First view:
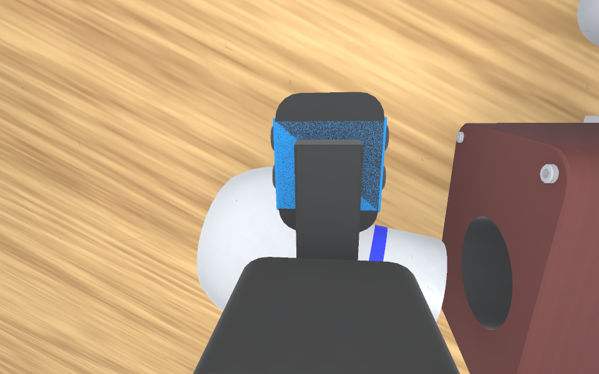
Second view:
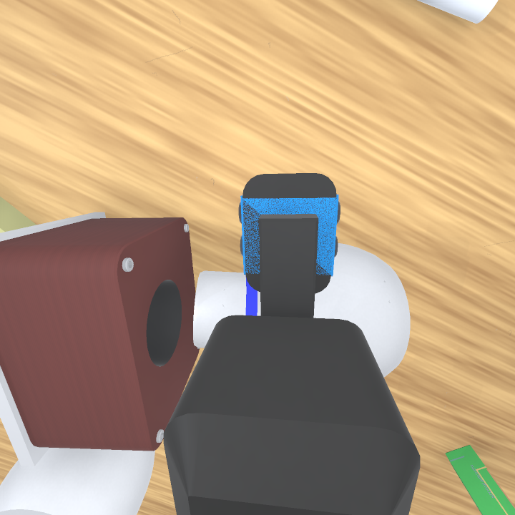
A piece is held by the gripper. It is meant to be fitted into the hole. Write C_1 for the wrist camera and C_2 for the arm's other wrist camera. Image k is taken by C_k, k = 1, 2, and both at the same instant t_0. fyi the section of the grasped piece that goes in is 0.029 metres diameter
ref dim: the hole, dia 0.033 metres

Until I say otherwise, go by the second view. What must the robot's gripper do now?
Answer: Tilt the piece's tail end 10.7 deg nearer to the camera, pivoting on its leading end. Shift the piece 5.2 mm toward the bottom of the picture and 3.2 mm further from the camera. Then slide it straight in.
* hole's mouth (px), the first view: [482, 270]
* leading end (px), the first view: [434, 283]
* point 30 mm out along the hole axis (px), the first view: [381, 263]
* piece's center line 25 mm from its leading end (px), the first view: [355, 264]
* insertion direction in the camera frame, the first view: [0.99, 0.03, -0.16]
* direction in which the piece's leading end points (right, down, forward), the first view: [0.95, 0.18, -0.26]
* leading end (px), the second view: [198, 307]
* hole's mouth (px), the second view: [166, 321]
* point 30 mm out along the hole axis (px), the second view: [242, 321]
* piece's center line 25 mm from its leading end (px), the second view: [262, 309]
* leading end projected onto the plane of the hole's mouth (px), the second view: [164, 307]
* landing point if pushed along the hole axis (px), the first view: [479, 287]
